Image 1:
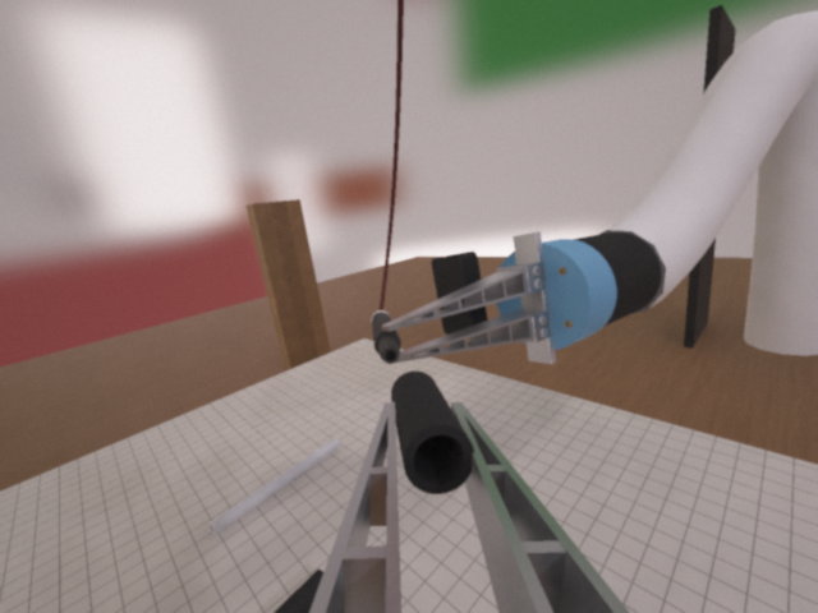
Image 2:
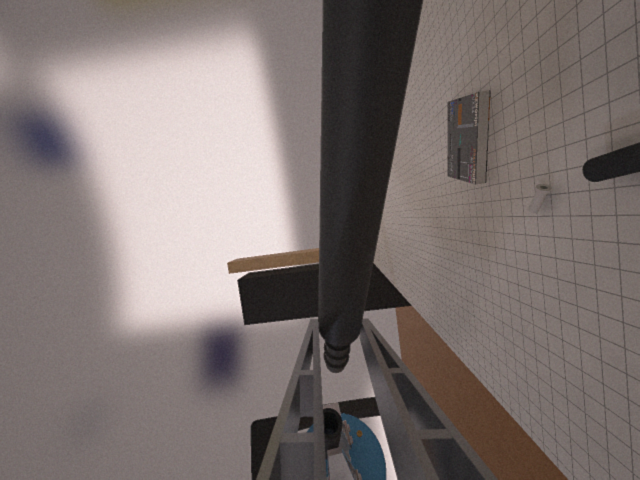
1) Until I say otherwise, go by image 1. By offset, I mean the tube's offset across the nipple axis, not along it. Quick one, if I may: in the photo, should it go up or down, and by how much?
Down, 1.5 mm
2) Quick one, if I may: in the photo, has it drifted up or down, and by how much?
Up, 1.5 mm
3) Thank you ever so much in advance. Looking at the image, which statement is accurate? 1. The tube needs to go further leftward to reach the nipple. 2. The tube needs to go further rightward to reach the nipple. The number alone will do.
1
